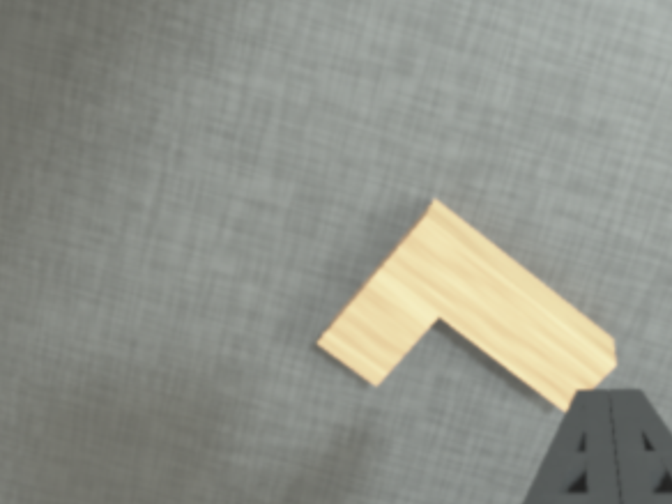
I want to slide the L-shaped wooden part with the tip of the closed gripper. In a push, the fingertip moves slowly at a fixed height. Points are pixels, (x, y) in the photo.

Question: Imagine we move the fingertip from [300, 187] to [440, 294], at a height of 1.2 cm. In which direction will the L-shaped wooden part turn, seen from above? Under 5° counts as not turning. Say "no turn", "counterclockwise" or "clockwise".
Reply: no turn
